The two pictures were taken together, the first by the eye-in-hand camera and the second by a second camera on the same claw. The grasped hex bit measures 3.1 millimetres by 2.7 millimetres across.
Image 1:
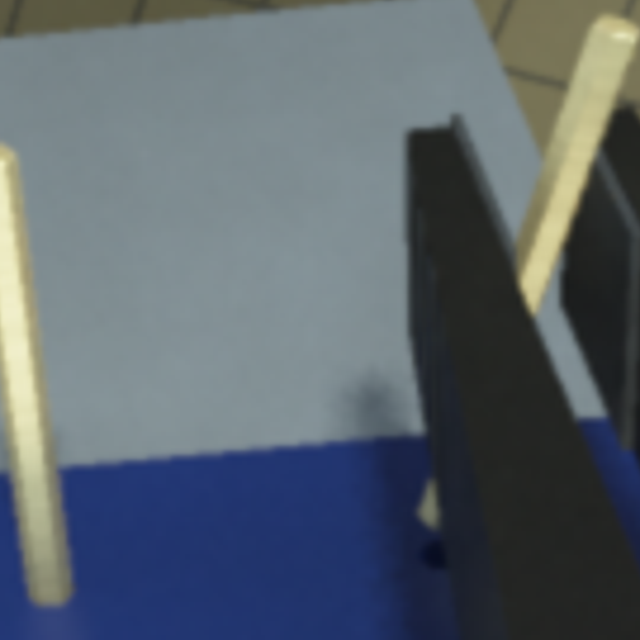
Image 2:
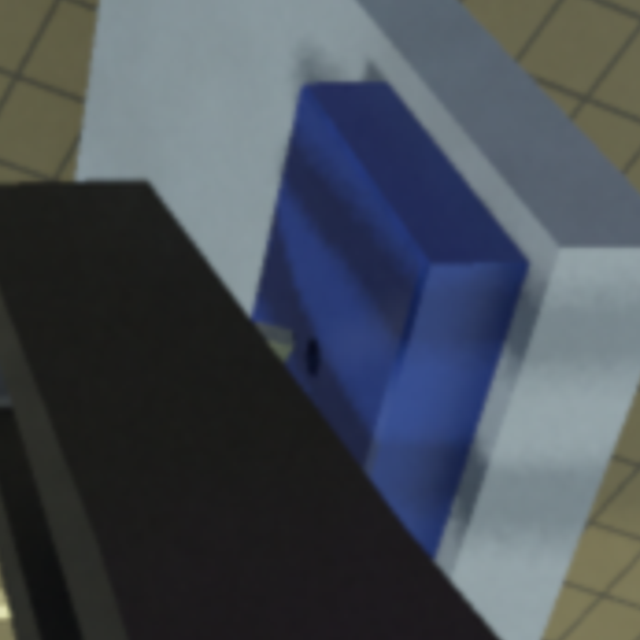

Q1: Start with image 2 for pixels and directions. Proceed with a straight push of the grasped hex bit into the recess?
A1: Not yet. Swing the grasped hex bit's rear end 14 degrees down in the image and 10 degrees farther from the camera, pivoting on its leading end. Move the grasped hex bit 1.0 mm down in the image and 1.3 mm closer to the camera. Then slide it straight in.
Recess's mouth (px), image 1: [442, 554]
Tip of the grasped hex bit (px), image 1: [438, 520]
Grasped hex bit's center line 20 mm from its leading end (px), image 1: [528, 273]
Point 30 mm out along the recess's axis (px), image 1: [436, 167]
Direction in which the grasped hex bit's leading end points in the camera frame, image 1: [-0.19, 0.82, 0.53]
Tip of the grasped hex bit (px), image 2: [286, 346]
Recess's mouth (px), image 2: [312, 357]
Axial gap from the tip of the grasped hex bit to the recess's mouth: 1.8 mm
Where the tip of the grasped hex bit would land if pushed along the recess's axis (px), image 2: [307, 345]
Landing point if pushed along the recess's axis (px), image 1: [439, 540]
